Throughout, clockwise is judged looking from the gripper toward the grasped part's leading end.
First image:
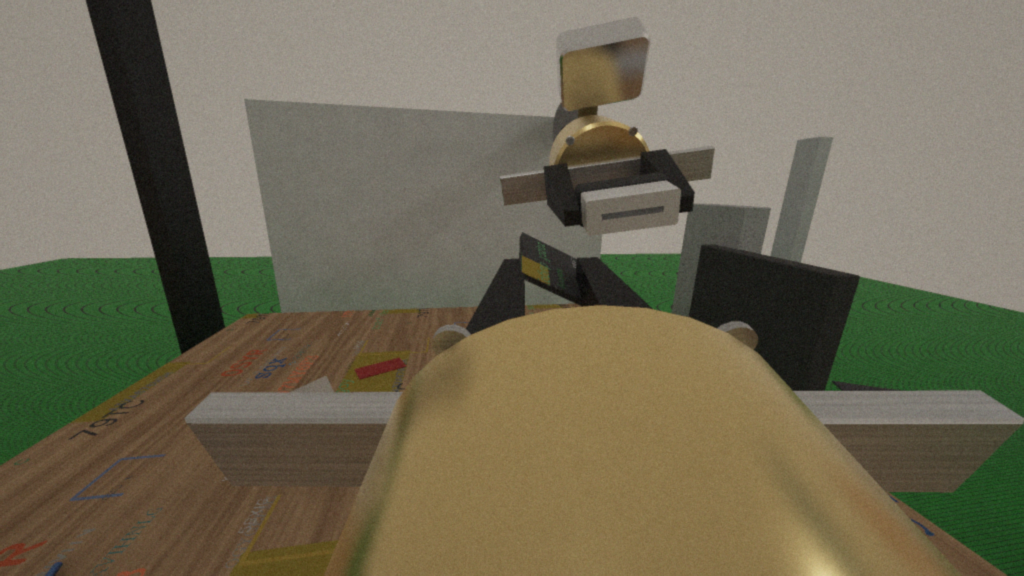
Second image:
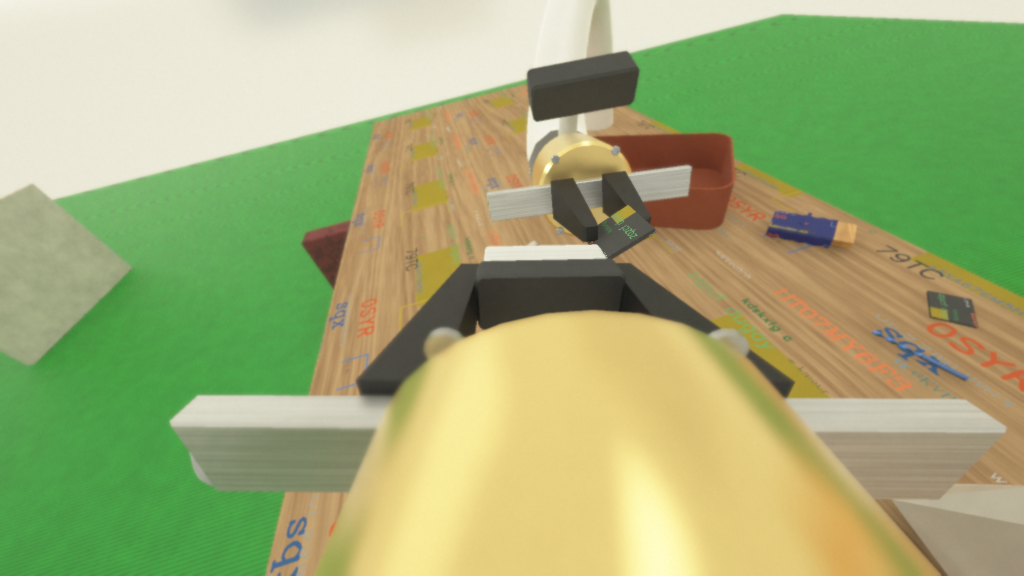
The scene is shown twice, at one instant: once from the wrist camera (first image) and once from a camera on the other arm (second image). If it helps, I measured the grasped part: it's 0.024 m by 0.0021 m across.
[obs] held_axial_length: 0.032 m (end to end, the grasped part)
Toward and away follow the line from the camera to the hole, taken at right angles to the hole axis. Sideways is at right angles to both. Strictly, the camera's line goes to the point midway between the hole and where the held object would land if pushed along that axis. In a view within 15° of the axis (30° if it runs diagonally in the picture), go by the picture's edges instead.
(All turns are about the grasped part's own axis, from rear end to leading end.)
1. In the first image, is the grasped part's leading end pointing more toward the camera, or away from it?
away

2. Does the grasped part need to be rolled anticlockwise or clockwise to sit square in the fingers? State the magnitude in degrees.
anticlockwise, 29°
